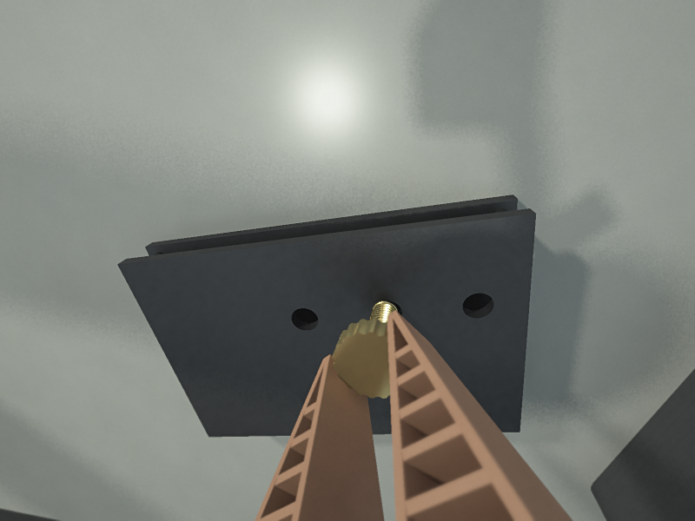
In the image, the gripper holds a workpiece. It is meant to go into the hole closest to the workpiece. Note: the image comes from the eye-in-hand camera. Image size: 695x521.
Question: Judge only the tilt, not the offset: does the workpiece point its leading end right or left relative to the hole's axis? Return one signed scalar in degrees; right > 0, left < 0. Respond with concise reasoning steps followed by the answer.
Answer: Leading end at (385, 312)
30 mm back along its center line: (372, 363)
If it were straight, that would be at (384, 370)
The difference has a component of 12.3 px left
At about 3.36 px/mm, that's 12.3 / 3.36 = 3.7 mm
Its back end leans asin(3.7 / 30) = 7° that way, so its leading end points right
Answer: 7
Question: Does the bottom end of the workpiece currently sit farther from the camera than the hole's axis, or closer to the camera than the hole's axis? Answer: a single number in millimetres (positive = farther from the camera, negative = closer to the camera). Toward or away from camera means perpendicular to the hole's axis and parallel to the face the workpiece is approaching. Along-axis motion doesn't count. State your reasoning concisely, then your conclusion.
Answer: Leading end at (385, 312), hole at (387, 313)
Gap along the axis ≈ 2.0 mm
Pushed straight in, it lands at (385, 309)
Its miss has a component of 3.9 px closer to the camera
Scale that way ≈ 2.14 px/mm
Offset = 3.9 / 2.14 = 1.8 mm
Answer: -1.8
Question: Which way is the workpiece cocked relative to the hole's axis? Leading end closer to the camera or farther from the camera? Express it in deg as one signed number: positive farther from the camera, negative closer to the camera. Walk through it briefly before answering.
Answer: Leading end at (385, 312)
30 mm back along its center line: (372, 363)
If it were straight, that would be at (384, 370)
The difference has a component of 5.9 px closer to the camera
At about 2.52 px/mm, that's 5.9 / 2.52 = 2.3 mm
Its back end leans asin(2.3 / 30) = 4° that way, so its leading end points farther from the camera
Answer: 4
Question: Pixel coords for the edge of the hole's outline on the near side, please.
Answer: (387, 301)
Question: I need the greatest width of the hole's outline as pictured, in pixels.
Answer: 29 px
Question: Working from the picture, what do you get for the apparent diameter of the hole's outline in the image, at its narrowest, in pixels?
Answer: 24 px
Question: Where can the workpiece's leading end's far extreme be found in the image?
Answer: (385, 322)
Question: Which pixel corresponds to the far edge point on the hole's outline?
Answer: (387, 324)
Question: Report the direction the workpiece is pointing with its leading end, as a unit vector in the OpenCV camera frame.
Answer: [0.23, -0.37, 0.90]
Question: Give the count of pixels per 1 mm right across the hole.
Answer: 2.6
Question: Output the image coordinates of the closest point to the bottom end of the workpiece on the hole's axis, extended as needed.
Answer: (387, 316)
